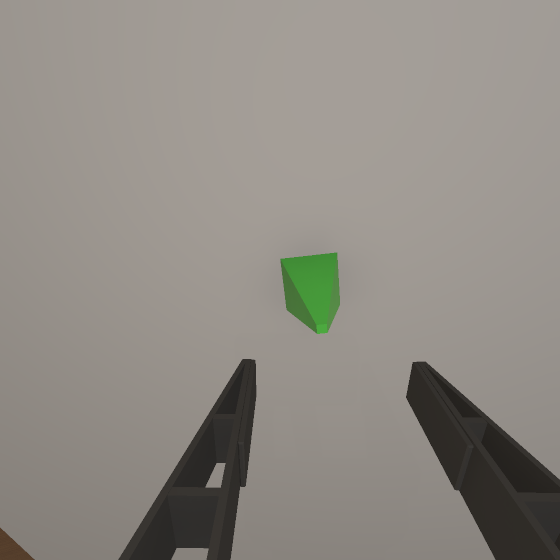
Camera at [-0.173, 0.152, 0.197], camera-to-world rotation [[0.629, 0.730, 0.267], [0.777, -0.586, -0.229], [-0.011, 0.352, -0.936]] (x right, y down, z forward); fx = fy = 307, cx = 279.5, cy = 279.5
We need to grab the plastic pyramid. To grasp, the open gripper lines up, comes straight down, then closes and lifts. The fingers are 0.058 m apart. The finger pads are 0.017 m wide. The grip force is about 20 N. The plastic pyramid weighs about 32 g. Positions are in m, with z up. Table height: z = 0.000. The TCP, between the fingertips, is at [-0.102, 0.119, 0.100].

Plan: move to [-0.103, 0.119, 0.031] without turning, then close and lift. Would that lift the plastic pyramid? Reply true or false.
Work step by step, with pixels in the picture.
Open fingertips: [265, 301] and [363, 302]
Their height above the table: 0.031 m
Way in: clear.
The fingers overlap it by 0.033 m from their tips.
Width at the pads: 0.023 m
Once gripped, the pads press on it about 15° from head-on.
Weight: about 32 g
Center of mass: [313, 292], 0.001 m horizontally from the middle of where it's gripped
The pads can hold that.
Answer: true

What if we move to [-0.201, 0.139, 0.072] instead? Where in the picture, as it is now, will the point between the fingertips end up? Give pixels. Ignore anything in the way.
[208, 125]

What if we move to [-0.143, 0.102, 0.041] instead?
[245, 274]
